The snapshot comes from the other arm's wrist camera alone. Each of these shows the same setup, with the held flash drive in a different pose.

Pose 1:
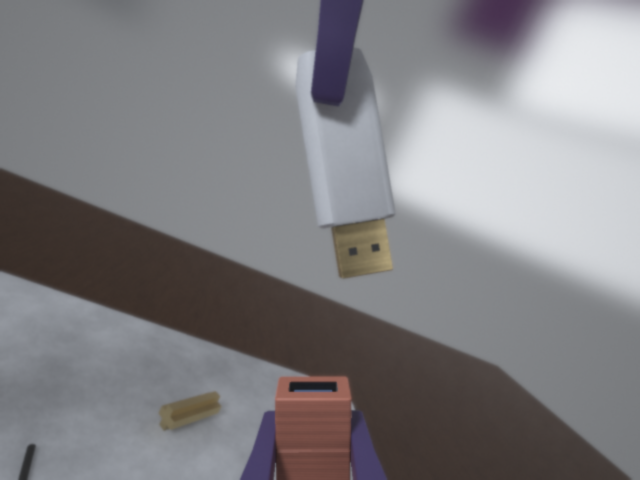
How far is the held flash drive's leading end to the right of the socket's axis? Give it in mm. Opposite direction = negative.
12.5
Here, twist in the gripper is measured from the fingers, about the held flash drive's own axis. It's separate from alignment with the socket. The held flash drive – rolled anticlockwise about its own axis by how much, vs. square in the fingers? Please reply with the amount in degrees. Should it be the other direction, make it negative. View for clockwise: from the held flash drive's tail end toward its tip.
9
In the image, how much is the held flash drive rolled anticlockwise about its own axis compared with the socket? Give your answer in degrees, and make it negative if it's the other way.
8
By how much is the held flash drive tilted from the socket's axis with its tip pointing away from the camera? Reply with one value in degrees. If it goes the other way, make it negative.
-7
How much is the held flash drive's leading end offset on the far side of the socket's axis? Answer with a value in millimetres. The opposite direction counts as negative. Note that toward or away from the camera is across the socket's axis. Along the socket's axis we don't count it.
-4.6
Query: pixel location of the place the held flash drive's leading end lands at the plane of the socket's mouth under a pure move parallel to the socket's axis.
[363, 398]

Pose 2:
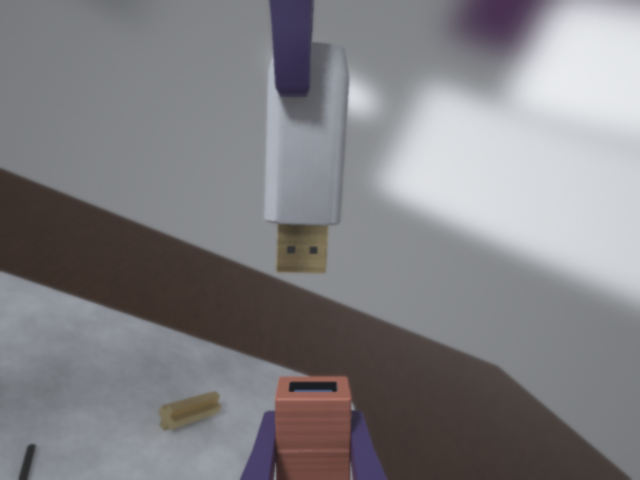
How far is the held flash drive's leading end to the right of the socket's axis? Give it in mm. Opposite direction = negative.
-3.1
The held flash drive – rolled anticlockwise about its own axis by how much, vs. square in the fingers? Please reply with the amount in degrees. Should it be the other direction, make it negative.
6
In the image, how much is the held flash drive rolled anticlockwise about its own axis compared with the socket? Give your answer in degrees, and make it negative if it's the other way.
6
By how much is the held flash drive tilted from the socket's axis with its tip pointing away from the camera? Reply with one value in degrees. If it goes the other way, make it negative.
3
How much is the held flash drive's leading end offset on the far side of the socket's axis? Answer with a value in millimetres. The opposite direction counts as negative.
-0.1
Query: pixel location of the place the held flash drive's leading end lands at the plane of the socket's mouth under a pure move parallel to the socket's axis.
[301, 386]

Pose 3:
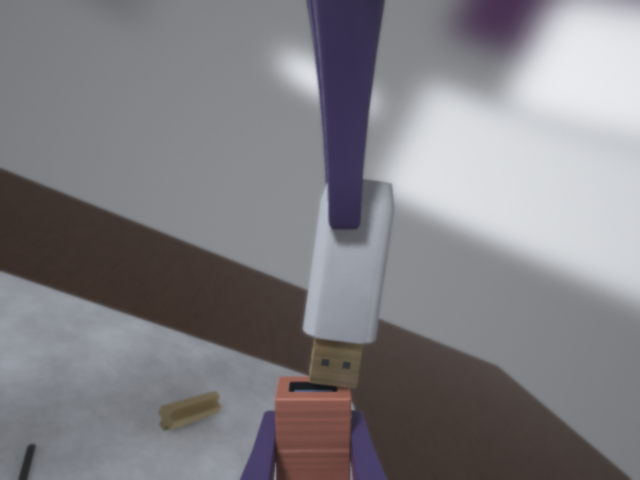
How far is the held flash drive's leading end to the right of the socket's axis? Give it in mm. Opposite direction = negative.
4.8
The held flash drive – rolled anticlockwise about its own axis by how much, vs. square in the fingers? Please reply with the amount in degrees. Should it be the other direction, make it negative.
0
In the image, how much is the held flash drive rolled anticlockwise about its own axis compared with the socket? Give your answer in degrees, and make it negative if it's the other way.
0
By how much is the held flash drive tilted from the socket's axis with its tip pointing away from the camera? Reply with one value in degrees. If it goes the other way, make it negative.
-4
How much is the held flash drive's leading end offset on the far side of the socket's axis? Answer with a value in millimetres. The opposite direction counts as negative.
-0.3
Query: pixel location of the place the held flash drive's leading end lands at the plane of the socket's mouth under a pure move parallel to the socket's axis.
[332, 387]

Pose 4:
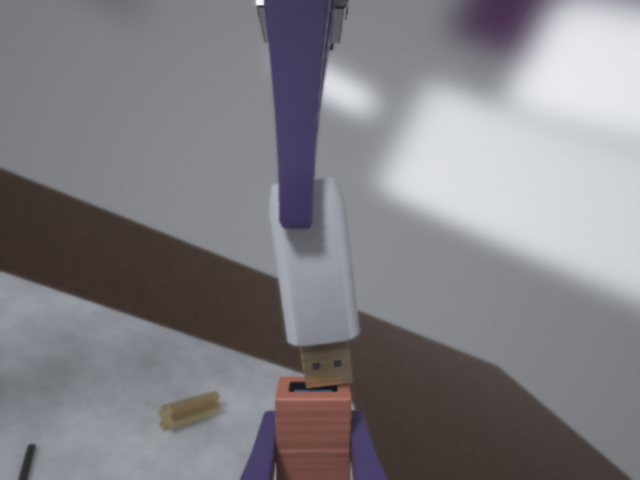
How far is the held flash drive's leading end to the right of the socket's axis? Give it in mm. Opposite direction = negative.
4.1
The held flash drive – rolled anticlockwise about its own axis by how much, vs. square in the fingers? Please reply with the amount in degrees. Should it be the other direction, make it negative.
-2
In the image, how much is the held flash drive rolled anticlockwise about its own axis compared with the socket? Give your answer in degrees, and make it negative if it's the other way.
0
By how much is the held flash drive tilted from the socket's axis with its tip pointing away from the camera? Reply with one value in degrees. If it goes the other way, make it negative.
1
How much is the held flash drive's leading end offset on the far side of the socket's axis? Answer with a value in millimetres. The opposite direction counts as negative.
1.0
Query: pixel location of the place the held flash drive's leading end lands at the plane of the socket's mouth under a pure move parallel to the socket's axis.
[329, 384]

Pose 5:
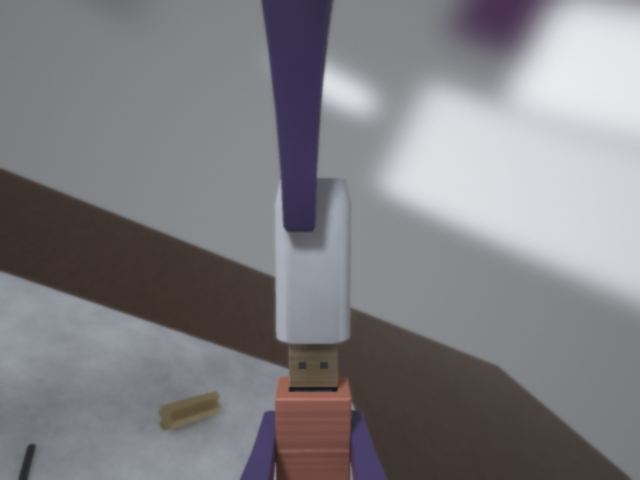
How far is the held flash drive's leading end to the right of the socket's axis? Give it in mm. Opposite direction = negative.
0.0
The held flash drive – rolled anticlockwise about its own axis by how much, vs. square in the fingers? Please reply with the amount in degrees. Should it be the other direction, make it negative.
0
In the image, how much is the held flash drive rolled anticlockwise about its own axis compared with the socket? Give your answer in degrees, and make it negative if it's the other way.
0
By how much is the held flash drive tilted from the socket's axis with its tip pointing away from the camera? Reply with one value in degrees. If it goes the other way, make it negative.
0
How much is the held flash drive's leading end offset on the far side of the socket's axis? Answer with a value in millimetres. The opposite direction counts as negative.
0.0
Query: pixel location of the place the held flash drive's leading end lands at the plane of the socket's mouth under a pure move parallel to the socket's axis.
[313, 386]

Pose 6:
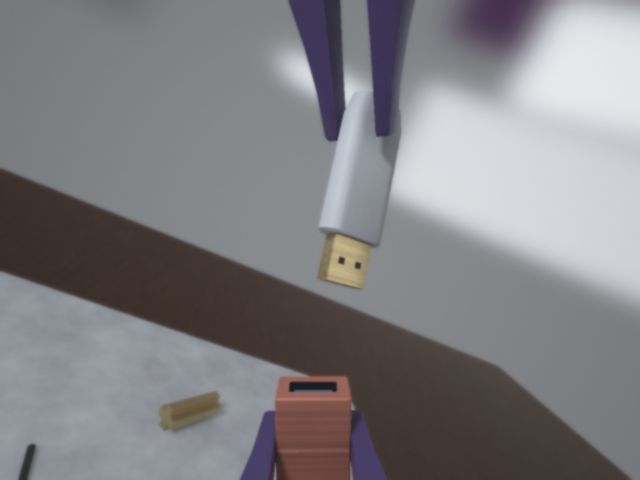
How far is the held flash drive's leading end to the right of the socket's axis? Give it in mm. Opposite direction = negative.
6.8
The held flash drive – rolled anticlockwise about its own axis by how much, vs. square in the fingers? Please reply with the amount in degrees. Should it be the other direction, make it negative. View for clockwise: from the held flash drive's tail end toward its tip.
-29
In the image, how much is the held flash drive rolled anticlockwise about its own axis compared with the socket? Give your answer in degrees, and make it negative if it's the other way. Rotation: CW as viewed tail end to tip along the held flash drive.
30
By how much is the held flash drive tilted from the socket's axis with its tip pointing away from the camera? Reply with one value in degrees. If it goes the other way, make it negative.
-17
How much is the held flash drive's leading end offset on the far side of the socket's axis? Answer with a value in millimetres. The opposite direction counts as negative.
3.1
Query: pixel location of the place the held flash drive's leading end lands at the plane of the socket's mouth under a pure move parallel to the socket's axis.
[339, 380]

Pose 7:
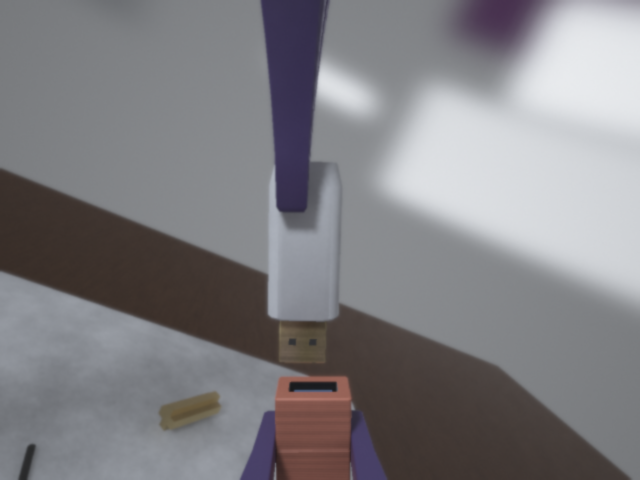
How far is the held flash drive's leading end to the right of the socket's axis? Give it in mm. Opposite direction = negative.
-2.8
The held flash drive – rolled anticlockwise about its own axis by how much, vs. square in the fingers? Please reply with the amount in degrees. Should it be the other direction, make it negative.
0
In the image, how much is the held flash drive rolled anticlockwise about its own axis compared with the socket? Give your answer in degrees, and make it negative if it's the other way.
0
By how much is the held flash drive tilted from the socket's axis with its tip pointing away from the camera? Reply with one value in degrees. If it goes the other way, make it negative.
1
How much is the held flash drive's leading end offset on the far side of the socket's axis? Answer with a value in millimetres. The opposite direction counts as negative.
4.6
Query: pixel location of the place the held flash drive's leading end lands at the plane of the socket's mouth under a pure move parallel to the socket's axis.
[302, 377]

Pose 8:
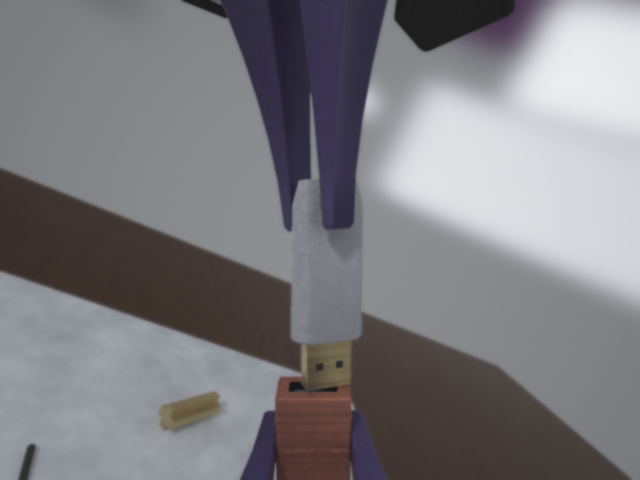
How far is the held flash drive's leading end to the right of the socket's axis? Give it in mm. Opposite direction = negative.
3.2
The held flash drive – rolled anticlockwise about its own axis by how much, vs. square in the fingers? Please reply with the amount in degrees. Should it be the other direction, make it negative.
-22
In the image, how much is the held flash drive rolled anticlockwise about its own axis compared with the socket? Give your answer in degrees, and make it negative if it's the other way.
20
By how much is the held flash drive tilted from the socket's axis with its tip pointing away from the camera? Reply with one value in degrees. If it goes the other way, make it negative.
-5
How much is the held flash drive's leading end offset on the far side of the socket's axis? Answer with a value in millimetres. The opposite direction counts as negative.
0.1
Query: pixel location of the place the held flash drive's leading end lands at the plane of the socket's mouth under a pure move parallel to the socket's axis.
[325, 386]
